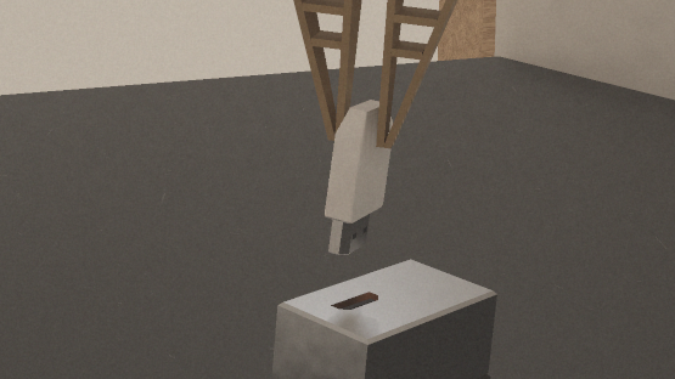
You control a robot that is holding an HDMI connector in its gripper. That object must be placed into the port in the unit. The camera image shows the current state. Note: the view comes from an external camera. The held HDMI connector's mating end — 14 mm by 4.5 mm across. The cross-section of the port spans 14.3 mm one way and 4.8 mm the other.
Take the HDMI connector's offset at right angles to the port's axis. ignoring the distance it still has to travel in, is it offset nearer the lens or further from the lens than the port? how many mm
further from the lens, 3.3 mm

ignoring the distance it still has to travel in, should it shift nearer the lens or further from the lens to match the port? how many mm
nearer the lens, 3.3 mm

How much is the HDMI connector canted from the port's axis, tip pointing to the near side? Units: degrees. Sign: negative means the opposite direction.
1

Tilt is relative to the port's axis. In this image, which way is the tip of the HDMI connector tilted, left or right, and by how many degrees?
Left, 3 degrees

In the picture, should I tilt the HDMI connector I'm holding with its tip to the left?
No

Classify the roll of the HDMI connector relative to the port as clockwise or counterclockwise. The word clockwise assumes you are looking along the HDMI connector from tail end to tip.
counterclockwise

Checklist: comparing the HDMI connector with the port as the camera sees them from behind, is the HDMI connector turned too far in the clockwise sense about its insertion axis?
No

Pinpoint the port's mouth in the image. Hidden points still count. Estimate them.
[357, 301]

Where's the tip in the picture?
[348, 247]

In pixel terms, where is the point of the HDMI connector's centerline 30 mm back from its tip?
[365, 127]

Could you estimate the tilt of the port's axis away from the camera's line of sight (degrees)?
68°

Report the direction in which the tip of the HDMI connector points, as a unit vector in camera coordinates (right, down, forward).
[-0.13, 0.97, 0.18]

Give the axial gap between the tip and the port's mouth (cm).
1.22 cm

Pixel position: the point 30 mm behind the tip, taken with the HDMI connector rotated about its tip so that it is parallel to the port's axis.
[359, 127]

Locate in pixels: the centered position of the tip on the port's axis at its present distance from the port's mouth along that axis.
[362, 253]

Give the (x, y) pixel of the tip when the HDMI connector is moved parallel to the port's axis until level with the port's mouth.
[344, 295]
